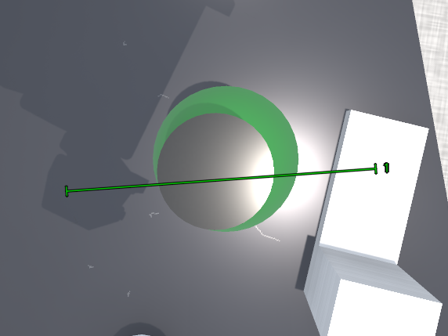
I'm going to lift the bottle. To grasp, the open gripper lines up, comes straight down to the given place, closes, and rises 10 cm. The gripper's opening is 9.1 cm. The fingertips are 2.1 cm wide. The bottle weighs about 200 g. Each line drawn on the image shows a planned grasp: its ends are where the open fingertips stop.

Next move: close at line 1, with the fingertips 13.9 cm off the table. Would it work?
Yes.
